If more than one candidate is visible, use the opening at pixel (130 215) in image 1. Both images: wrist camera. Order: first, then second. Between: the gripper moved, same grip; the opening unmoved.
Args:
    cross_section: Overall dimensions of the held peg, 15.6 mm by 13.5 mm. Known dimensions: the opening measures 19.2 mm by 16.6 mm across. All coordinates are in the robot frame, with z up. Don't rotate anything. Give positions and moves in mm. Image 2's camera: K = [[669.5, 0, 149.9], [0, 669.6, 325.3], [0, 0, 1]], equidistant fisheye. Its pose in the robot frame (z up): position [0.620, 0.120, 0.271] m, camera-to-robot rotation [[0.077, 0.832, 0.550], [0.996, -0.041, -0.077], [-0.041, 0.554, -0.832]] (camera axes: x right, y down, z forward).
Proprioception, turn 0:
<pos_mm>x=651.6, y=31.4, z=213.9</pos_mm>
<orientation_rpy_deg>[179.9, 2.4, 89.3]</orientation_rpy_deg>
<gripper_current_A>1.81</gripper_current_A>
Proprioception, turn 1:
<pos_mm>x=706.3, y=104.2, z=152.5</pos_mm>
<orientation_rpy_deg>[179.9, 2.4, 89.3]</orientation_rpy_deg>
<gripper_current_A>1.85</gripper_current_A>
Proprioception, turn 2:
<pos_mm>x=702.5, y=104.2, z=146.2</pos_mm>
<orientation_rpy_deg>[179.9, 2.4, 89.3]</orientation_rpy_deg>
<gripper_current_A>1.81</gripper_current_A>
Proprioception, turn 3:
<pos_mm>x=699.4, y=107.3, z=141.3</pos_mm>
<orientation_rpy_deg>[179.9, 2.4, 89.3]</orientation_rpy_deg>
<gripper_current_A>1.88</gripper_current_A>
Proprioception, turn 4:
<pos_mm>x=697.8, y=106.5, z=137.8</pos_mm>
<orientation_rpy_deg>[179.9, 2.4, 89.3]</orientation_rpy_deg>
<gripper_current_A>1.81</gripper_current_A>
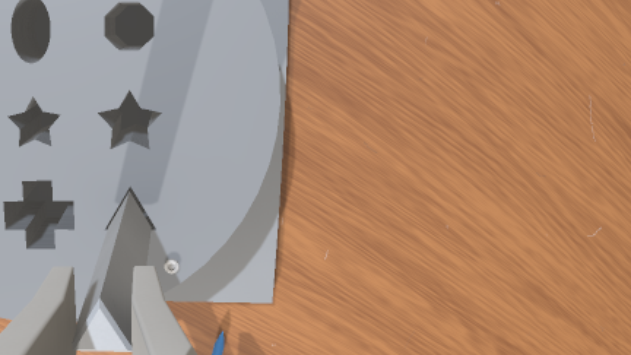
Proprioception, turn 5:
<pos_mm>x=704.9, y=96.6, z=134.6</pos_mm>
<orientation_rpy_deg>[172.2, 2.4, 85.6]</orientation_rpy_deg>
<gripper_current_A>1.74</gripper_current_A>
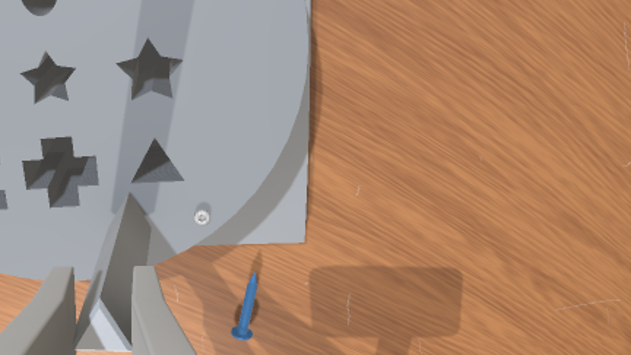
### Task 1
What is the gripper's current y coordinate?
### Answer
96.6 mm
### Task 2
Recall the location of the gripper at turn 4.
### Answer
x=697.8, y=106.5, z=137.8
